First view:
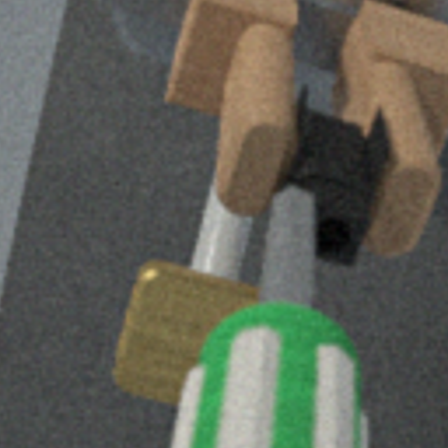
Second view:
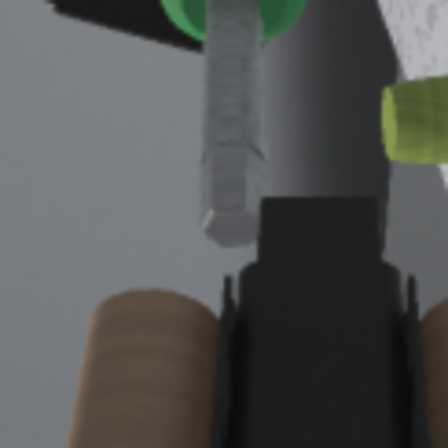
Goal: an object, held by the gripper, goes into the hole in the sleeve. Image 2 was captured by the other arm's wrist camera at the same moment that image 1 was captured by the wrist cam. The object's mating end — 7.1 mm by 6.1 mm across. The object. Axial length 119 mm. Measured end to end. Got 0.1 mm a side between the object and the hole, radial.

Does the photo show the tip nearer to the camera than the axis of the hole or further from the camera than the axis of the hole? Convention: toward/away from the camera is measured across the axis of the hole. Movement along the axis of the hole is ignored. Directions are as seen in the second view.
Further
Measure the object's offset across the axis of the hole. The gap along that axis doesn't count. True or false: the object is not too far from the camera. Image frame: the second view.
False
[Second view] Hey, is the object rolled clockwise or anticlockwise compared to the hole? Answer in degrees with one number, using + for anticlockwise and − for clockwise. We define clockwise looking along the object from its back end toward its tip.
-6
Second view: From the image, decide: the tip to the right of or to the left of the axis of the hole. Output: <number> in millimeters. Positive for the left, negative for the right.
8.4
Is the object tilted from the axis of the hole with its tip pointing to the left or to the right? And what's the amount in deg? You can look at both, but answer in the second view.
Right, 3°
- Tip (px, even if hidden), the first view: [294, 205]
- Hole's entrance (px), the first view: [331, 235]
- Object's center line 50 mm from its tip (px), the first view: [276, 395]
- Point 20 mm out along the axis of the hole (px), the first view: [337, 298]
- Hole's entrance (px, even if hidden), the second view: [319, 232]
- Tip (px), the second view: [233, 229]
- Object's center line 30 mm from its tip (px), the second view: [233, 55]
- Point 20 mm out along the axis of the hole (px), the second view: [319, 104]
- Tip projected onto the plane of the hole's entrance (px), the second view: [229, 281]
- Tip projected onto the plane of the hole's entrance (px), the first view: [293, 184]
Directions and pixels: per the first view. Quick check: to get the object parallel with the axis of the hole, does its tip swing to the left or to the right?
Left
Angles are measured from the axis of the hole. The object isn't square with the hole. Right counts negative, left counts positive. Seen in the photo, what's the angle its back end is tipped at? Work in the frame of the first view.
3°
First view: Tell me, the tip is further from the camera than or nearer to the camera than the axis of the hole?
Nearer
